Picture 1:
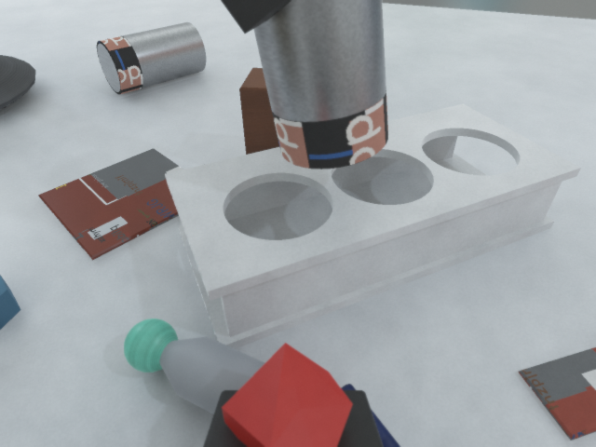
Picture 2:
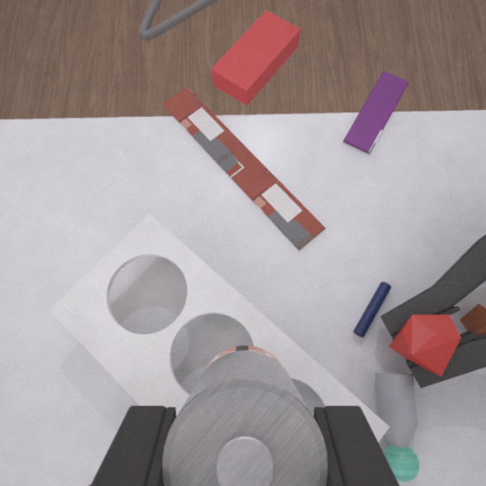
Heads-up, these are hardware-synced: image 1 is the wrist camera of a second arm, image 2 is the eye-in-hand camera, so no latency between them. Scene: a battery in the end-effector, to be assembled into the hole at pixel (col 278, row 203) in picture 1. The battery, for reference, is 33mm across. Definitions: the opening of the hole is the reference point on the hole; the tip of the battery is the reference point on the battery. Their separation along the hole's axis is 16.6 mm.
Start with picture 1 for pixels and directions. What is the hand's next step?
Tilt the battery's tail end 9° right and 3° to the near side, pivoting on its tip. Move the battery 17 mm left and 9 mm to the near side. Then push it straight in.
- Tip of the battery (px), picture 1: (333, 141)
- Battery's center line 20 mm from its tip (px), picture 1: (324, 77)
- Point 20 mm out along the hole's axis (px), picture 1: (275, 147)
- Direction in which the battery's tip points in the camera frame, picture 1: [0.18, 0.79, 0.58]
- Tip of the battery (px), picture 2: (244, 393)
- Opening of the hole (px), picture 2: (285, 425)
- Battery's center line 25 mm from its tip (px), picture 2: (244, 413)
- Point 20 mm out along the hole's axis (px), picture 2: (290, 433)
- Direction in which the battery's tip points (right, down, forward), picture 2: [0.00, 0.15, 0.99]
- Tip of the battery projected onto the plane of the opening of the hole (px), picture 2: (245, 391)
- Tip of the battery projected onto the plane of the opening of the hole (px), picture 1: (331, 186)
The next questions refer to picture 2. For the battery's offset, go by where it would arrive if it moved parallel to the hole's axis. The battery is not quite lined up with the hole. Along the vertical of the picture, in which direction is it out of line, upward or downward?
Upward
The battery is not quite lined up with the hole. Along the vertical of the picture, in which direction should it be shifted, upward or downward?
Downward
